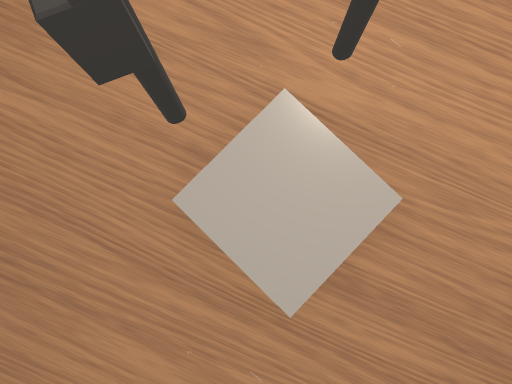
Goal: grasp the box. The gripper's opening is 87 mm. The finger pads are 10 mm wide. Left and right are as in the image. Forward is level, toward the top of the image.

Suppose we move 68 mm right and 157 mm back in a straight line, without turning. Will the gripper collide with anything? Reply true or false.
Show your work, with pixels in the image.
Path of the gripper's tip: (259, 82) to (394, 381)
Height above the table: 69 mm to 69 mm
Nothing is in the way.
Answer: false
